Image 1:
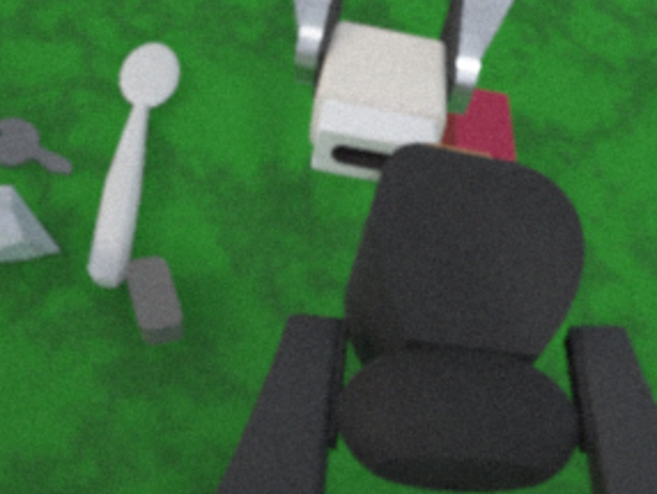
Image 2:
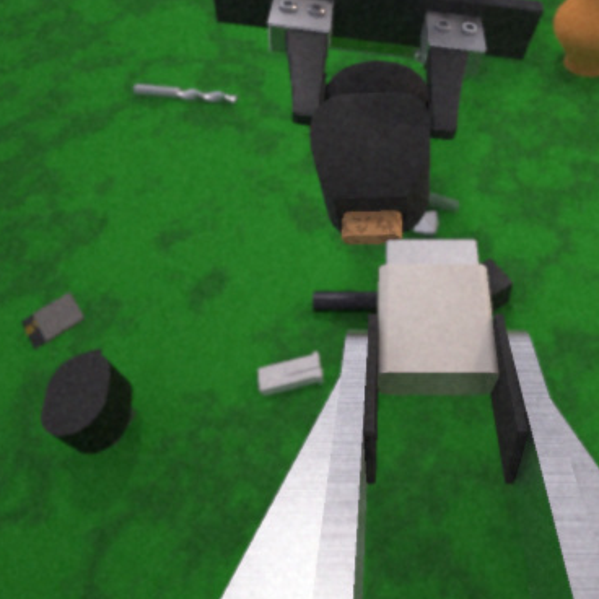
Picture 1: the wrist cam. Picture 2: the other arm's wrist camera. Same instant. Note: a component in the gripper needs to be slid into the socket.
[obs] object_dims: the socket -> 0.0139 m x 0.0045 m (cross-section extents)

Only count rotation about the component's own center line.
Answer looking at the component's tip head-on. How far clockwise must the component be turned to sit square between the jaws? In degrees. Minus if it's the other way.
11
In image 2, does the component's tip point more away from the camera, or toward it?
toward
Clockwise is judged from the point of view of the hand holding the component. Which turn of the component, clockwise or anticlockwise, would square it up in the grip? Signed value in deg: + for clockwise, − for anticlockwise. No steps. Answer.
-11
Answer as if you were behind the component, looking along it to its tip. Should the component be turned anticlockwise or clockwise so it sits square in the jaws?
anticlockwise
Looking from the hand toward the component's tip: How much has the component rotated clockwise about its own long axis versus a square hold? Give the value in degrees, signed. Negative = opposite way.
11
